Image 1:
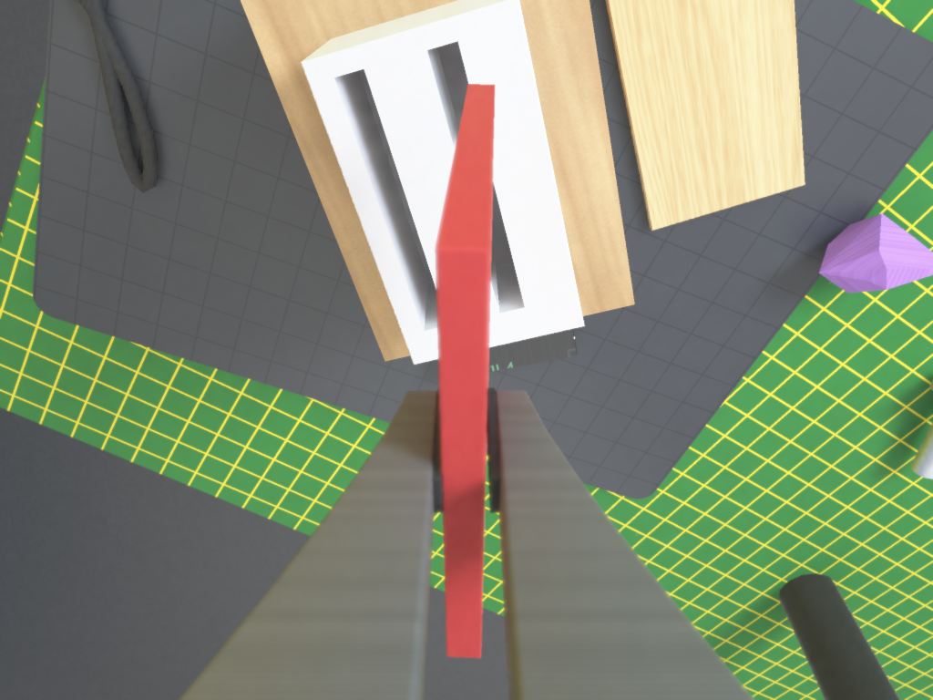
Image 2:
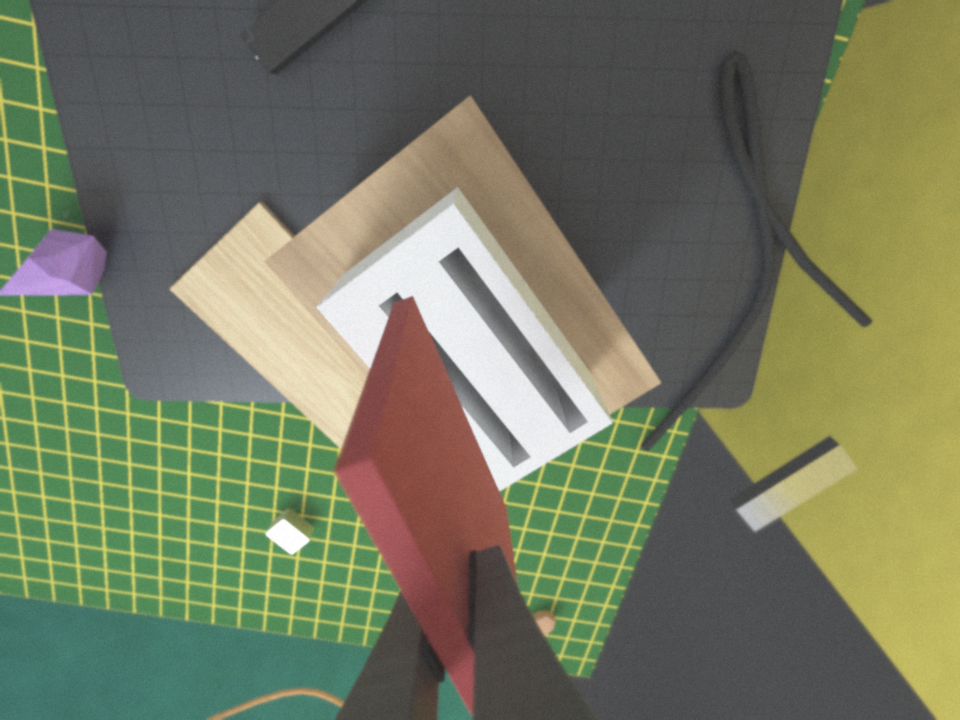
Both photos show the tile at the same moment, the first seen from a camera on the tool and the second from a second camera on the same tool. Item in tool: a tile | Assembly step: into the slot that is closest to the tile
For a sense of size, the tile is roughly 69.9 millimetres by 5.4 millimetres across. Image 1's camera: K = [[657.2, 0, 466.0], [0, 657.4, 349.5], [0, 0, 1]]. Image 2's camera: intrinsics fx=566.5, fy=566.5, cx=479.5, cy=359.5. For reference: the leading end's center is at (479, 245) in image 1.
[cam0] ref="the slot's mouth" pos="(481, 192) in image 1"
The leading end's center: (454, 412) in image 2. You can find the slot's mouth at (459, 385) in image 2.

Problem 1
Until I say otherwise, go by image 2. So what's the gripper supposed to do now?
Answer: Twist the tile 15° counterclockwise, as seen from its tail end. Shift the tile 1 mm right and 4 mm away from the camera. Then push it straight in.
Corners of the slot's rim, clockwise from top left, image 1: (427, 50), (458, 41), (524, 307), (499, 313)
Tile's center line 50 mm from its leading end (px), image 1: (471, 370)
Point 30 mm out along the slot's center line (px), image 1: (483, 238)
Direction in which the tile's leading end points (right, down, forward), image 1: [0.04, -0.55, 0.84]
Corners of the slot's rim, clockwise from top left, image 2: (378, 305), (397, 291), (531, 457), (513, 468)
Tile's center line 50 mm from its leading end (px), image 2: (455, 527)
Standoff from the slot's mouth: 25 mm
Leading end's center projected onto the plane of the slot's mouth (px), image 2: (456, 374)
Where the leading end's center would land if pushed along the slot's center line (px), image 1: (478, 206)
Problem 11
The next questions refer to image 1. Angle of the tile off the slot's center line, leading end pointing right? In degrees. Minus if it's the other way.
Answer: 3
